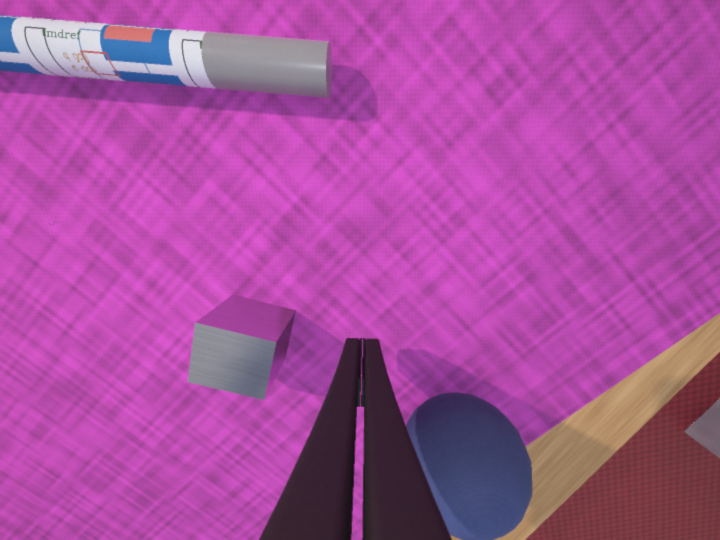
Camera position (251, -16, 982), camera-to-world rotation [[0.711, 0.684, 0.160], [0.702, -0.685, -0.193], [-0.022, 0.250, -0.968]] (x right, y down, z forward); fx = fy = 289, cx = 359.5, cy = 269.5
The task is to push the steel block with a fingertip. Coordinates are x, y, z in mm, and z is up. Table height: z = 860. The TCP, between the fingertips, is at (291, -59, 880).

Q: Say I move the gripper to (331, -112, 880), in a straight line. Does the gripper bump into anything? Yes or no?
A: No

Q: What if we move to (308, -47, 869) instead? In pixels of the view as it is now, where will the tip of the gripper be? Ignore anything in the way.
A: (409, 343)

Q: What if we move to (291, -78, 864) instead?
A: (333, 357)
